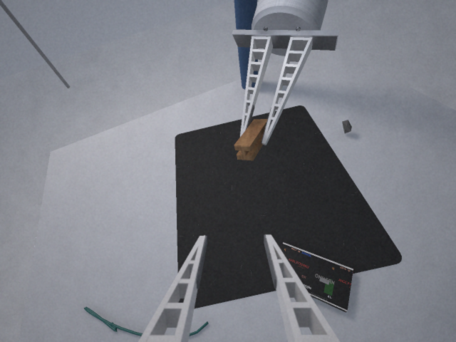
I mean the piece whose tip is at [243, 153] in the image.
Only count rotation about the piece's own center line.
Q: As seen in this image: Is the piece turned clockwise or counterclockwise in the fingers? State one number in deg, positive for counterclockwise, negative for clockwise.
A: 11
